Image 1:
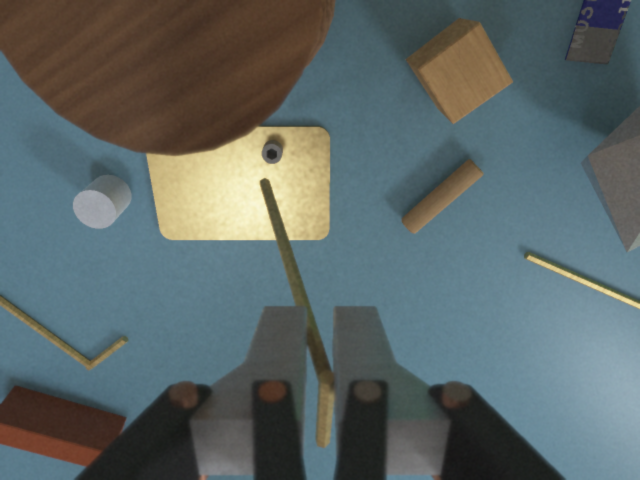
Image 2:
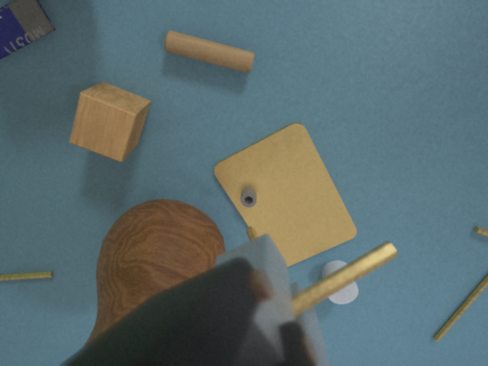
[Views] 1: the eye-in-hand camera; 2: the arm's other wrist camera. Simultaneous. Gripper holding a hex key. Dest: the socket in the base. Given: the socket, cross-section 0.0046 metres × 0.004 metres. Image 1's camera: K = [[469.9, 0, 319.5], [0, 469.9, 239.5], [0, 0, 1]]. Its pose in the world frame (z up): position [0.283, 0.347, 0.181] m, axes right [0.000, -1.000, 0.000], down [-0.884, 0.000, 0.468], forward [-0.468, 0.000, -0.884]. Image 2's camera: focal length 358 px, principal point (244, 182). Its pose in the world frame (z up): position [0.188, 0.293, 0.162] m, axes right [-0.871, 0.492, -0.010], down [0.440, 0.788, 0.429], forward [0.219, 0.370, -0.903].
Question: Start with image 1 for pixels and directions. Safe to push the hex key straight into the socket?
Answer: No. Tilt the hex key's back end 19° left and 9° towards the camera, pivoting on its tip. Shift the hex key 0.8 mm towards the camera. Then push it straight in.
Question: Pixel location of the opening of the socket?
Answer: (271, 154)
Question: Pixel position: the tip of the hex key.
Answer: (264, 182)
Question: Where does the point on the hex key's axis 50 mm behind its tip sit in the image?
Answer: (298, 292)
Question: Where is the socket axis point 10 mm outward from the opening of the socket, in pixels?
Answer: (269, 162)
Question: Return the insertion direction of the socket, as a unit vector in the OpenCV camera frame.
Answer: [0.00, -0.47, 0.88]
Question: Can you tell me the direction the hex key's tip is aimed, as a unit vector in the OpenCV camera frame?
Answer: [-0.26, -0.65, 0.72]
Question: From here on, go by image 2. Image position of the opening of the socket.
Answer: (248, 200)
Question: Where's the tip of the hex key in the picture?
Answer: (250, 230)
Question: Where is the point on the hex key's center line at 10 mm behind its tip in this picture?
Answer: (252, 236)
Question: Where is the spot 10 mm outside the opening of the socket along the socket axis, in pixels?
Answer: (248, 210)
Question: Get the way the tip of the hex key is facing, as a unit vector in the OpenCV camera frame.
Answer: [-0.07, -0.09, 0.99]
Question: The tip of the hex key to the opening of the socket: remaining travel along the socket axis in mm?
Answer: 27.3 mm
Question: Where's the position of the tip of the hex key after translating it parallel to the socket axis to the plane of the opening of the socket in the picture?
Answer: (250, 199)
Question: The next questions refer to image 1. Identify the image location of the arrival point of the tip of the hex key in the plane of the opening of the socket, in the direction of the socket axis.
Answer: (271, 156)
